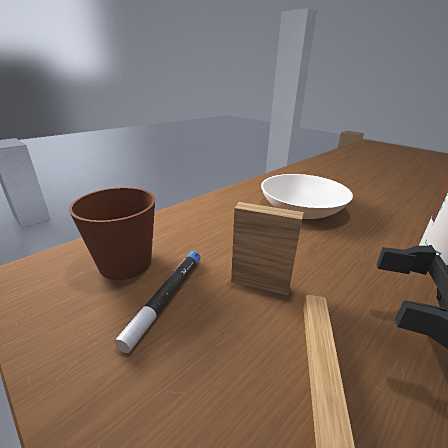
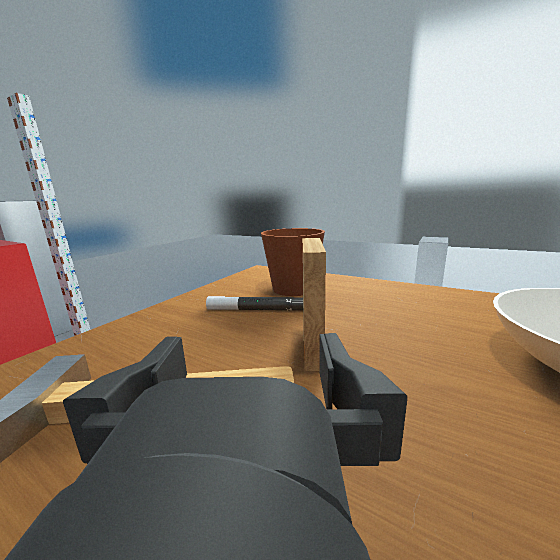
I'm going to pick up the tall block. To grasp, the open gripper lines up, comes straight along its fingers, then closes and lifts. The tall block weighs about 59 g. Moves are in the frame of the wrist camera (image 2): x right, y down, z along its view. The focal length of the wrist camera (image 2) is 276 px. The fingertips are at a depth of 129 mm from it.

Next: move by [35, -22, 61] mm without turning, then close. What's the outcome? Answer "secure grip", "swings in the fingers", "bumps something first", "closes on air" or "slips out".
closes on air
